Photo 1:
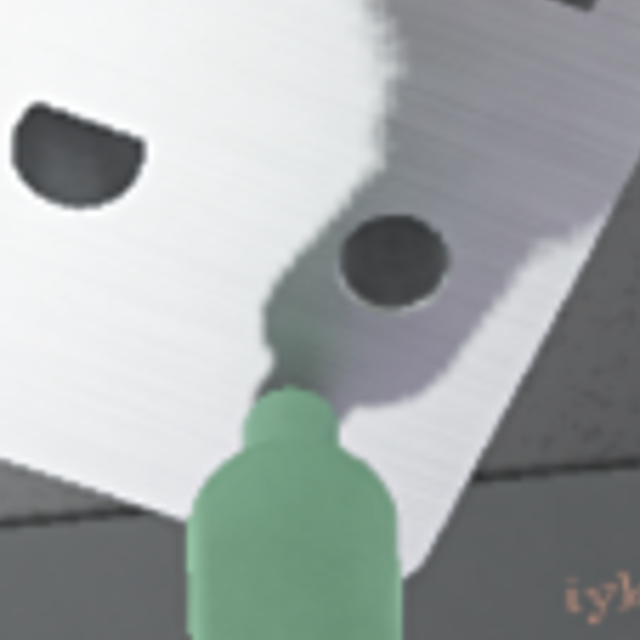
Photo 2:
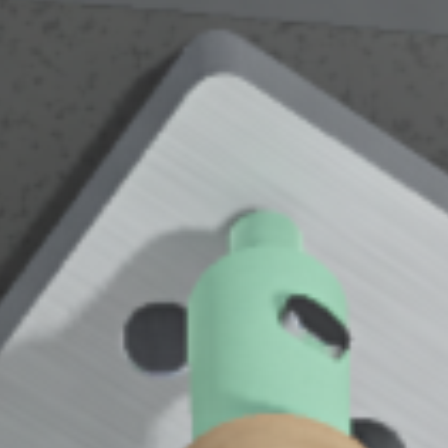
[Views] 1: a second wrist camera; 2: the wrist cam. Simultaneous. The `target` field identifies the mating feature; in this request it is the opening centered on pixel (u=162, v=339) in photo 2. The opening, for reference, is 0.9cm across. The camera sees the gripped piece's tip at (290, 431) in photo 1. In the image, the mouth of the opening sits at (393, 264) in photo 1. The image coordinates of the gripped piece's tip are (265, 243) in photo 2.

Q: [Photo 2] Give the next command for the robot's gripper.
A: Swing the gripped piece's back end 3° right and 5° towards the camera, pivoting on its tip. Move the gripped piece 12.5 mm left and 12.0 mm away from the camera. Then guide it straight in.
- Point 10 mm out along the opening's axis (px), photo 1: (397, 330)
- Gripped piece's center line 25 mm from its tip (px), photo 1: (295, 596)
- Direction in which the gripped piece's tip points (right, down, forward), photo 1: [-0.02, -0.32, 0.95]
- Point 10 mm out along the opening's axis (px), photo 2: (162, 381)
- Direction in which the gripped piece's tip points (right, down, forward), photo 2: [-0.02, -0.32, 0.95]
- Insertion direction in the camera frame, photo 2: [-0.06, -0.23, 0.97]
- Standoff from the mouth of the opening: 2.4 mm
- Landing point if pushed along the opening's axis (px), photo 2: (264, 234)
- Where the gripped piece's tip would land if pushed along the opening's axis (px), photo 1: (290, 414)
